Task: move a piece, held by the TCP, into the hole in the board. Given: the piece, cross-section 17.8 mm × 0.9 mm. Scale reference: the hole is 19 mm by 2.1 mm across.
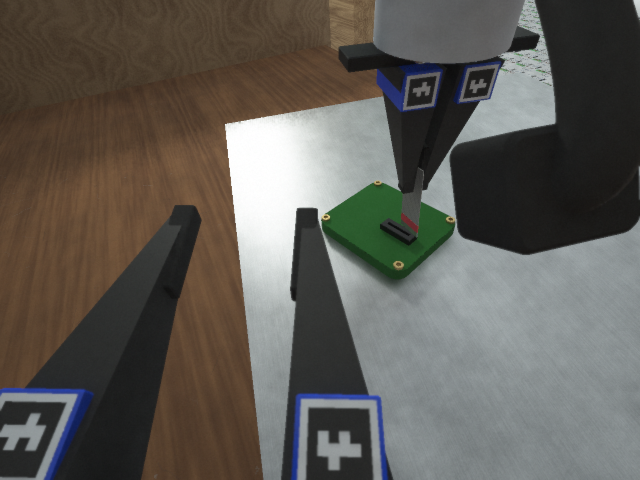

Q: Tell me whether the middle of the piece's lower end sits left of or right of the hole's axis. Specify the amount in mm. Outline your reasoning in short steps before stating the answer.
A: Leading end at (408, 230), hole at (398, 228)
Gap along the axis ≈ 7.1 mm
Pushed straight in, it lands at (407, 237)
Its miss has a component of 10.1 px right
Scale that way ≈ 1.43 px/mm
Offset = 10.1 / 1.43 = 7.1 mm
So: right, 7.1 mm
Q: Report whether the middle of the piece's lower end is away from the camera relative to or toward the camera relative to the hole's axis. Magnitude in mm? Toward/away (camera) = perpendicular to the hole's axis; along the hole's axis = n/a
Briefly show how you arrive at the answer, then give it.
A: Leading end at (408, 230), hole at (398, 228)
Gap along the axis ≈ 7.1 mm
Pushed straight in, it lands at (407, 237)
Its miss has a component of 7.3 px toward the camera
Scale that way ≈ 0.95 px/mm
Offset = 7.3 / 0.95 = 7.7 mm
So: toward, 7.7 mm
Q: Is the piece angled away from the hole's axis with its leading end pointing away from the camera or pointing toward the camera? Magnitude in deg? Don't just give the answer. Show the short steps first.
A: Leading end at (408, 230)
20 mm back along its center line: (410, 206)
If it were straight, that would be at (412, 207)
The difference has a component of 0.6 px away from the camera
At about 0.96 px/mm, that's 0.6 / 0.96 = 0.6 mm
Its rear end leans asin(0.6 / 20) = 2° that way, so its leading end points toward the camera
So: toward, 2°
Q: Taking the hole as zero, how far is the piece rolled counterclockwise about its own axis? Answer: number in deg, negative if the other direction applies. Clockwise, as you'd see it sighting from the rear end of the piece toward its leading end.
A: -17
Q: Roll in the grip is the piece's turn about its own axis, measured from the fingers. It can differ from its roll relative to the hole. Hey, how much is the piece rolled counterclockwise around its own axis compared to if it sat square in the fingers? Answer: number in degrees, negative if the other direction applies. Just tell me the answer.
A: 14
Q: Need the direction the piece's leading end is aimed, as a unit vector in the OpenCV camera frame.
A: [0.11, 0.75, 0.66]
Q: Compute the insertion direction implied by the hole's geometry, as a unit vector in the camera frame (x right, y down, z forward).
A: [0.07, 0.72, 0.69]
